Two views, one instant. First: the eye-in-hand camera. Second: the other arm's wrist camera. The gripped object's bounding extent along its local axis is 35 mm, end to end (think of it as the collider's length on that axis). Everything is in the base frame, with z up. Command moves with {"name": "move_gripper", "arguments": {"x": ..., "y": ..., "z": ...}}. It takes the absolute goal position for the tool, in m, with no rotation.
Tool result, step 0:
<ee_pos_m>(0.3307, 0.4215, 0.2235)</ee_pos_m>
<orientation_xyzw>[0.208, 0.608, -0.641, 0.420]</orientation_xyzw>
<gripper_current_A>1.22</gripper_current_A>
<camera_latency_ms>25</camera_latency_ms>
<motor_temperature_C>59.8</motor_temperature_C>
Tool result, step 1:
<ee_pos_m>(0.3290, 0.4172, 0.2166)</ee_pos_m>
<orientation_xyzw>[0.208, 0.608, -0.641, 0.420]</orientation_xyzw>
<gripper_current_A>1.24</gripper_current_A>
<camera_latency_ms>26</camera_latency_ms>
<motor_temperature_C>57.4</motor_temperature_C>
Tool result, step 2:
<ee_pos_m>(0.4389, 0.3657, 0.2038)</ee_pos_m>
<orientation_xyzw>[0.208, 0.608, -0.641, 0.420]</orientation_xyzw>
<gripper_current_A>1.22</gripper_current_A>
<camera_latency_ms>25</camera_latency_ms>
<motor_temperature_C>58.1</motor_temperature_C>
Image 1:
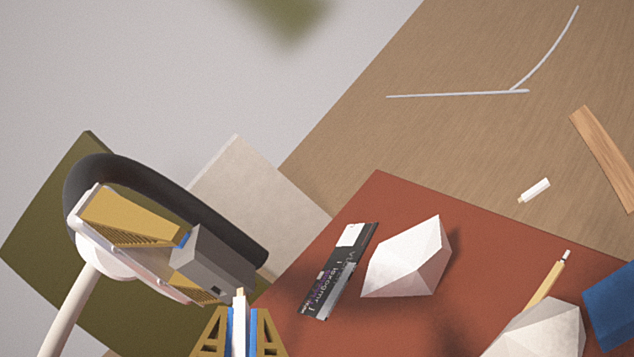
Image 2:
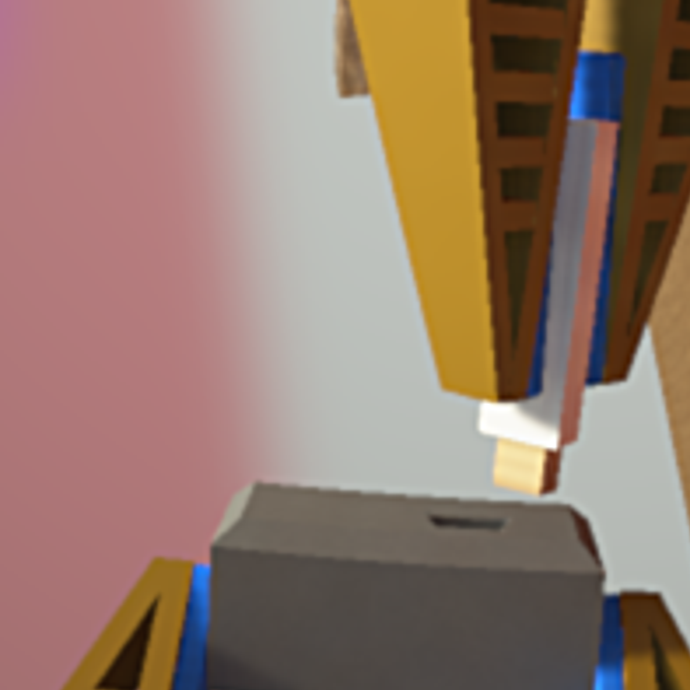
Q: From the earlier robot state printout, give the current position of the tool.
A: (0.4389, 0.3657, 0.2038)
